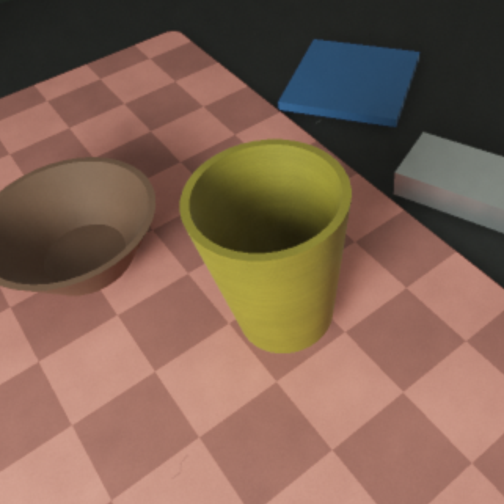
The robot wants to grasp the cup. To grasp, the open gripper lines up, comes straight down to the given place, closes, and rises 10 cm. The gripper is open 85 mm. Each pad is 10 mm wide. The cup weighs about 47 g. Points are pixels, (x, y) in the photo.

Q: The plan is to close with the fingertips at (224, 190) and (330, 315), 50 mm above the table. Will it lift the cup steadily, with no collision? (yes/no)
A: yes
